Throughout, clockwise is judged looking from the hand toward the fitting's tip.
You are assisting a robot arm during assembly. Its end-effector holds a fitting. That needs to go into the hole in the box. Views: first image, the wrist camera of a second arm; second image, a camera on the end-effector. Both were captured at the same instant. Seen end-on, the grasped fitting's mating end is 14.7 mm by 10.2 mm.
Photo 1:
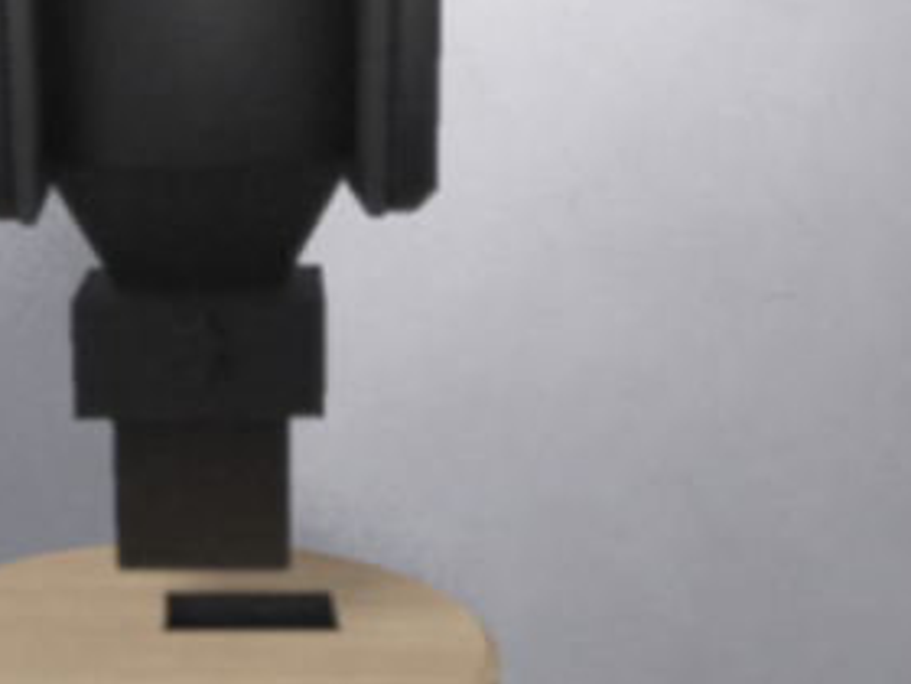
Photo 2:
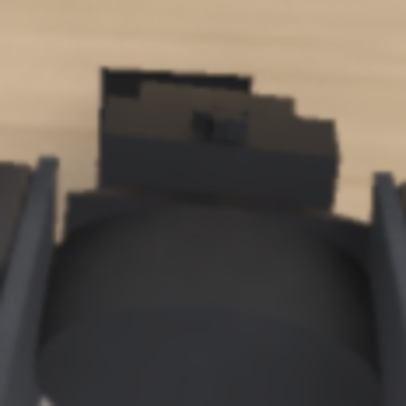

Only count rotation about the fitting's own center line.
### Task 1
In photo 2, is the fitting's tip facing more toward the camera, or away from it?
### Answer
away

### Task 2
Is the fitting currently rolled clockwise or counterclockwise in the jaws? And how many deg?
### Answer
clockwise, 3°
